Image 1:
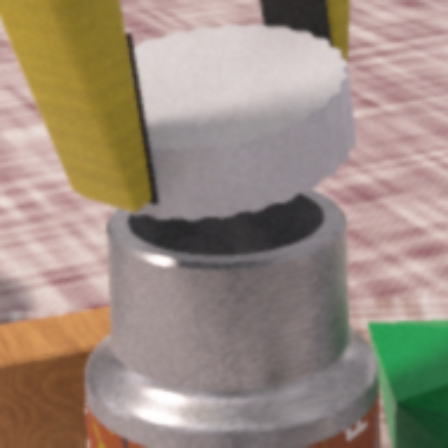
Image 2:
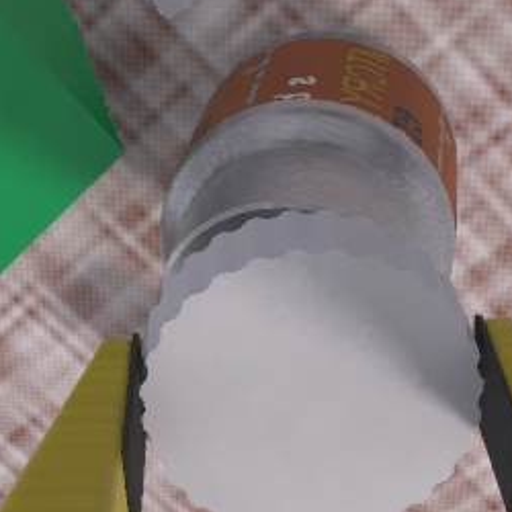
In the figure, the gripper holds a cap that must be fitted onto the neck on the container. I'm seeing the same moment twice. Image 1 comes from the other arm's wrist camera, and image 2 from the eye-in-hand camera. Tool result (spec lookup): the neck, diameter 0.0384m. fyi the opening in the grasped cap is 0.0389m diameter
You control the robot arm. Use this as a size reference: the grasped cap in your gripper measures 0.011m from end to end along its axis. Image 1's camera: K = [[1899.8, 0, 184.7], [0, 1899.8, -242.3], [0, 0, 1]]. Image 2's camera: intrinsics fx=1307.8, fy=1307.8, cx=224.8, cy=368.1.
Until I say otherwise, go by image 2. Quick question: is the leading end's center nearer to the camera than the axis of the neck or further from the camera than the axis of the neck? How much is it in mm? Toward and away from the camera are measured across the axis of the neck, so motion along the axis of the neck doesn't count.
Nearer, 3.4 mm
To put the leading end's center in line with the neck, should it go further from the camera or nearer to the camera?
Further
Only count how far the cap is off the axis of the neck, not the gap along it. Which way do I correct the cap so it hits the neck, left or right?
left
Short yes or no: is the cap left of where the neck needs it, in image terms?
No
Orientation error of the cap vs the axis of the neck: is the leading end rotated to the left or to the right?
Left
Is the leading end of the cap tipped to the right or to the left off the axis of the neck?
Left
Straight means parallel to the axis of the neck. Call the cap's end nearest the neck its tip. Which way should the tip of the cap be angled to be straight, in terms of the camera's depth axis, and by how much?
Toward the camera, 3°
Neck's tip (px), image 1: [225, 217]
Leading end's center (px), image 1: [217, 149]
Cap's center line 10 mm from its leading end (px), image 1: [209, 90]
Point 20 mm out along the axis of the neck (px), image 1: [221, 96]
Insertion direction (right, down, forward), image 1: [0.04, 0.99, 0.13]
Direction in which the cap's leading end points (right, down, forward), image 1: [0.14, 0.96, 0.26]
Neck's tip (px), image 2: [286, 325]
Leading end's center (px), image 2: [305, 358]
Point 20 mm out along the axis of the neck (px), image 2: [268, 401]
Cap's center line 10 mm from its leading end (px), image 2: [311, 398]
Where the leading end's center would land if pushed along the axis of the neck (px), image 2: [315, 311]
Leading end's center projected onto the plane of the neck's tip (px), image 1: [220, 229]
